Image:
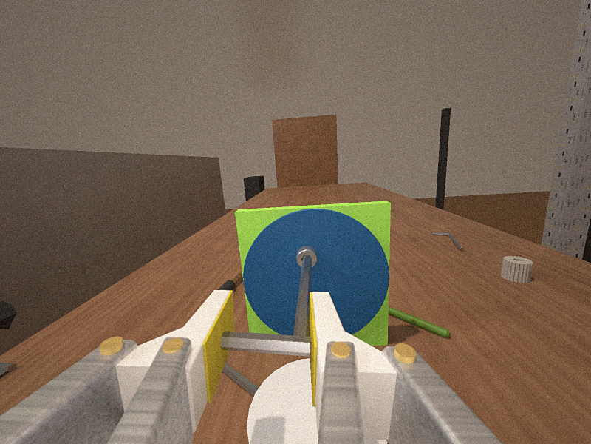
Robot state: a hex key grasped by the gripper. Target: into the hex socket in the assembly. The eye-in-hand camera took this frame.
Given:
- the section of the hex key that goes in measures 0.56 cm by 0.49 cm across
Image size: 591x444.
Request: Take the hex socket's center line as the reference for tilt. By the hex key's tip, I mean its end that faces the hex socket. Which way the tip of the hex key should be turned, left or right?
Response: It should be turned to the left.
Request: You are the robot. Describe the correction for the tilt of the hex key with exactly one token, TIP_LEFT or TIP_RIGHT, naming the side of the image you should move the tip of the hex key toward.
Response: TIP_LEFT
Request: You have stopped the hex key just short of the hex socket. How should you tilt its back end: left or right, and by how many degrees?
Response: Right, 2°
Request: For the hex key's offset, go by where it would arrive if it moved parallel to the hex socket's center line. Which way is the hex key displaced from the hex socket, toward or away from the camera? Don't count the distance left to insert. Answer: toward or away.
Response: toward
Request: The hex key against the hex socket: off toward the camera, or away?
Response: toward the camera
